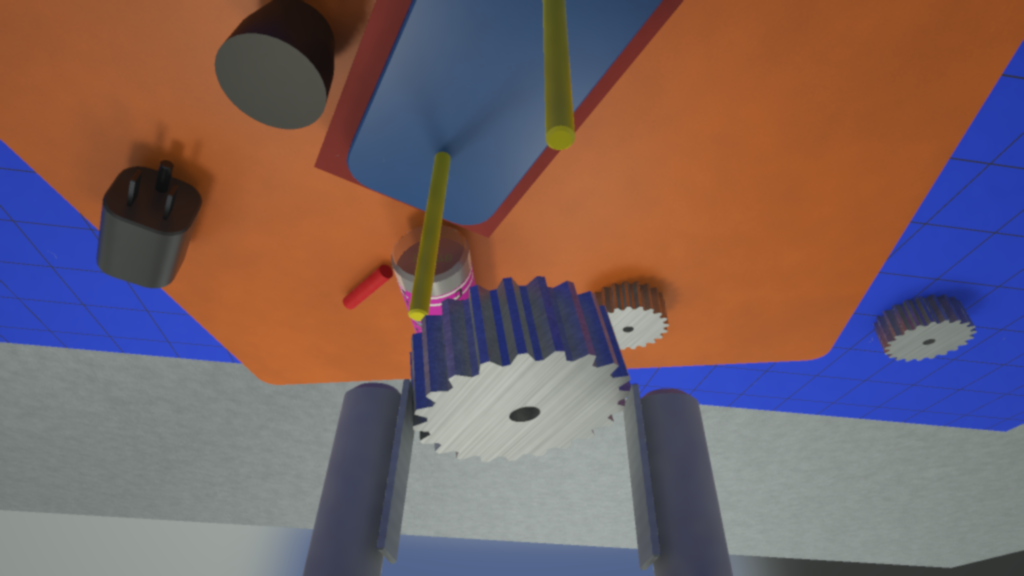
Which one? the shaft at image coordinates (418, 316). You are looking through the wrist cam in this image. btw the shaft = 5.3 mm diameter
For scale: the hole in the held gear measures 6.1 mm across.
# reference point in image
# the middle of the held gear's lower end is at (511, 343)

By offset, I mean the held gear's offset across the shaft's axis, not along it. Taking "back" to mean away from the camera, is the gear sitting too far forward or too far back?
too far forward
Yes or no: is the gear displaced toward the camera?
Yes
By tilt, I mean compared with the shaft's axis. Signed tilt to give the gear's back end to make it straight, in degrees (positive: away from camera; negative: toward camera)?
+4°
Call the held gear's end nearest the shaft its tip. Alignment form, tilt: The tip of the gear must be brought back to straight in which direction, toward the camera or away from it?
The tip must be brought back 4° toward the camera.
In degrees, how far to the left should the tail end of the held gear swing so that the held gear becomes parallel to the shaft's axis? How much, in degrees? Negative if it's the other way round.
+10
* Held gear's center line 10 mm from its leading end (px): (519, 385)
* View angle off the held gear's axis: 56 degrees
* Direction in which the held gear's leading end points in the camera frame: [-0.16, -0.75, 0.64]
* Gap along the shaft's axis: 21.1 mm
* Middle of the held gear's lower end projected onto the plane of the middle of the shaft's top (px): (513, 264)
